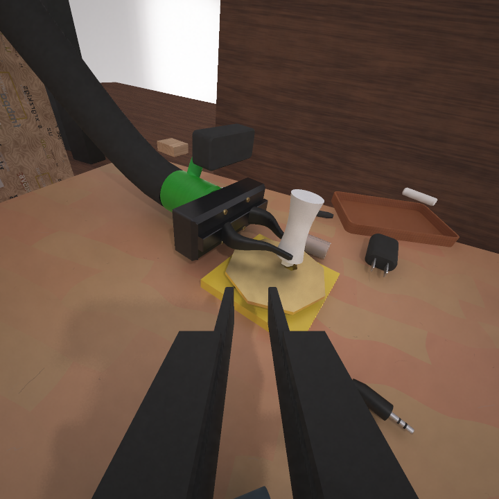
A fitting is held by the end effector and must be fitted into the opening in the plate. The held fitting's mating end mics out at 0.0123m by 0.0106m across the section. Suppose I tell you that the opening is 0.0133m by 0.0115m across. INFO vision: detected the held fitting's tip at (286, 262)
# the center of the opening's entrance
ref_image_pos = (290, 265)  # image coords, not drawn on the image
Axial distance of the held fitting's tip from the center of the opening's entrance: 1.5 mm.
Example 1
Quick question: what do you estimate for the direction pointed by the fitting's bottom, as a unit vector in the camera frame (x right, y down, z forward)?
[-0.14, 0.78, 0.61]

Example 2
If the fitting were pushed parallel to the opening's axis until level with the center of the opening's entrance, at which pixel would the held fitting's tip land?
(286, 263)

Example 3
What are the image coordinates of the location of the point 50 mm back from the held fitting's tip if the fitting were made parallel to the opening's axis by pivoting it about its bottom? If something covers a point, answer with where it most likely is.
(301, 214)

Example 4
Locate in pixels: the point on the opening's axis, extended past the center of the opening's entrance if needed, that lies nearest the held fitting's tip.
(291, 264)

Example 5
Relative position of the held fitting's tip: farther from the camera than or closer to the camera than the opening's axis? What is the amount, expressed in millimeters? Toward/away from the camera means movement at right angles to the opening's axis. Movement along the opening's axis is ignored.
Farther, 0.8 mm

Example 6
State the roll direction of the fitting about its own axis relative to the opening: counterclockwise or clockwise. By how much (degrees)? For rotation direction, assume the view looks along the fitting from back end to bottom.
Clockwise, 1.1°

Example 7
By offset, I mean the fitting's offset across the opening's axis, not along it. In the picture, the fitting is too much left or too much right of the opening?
Too much left

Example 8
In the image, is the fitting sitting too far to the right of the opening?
No

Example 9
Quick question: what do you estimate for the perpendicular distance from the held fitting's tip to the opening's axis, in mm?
4.1 mm

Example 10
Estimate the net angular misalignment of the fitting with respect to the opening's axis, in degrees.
0.9°
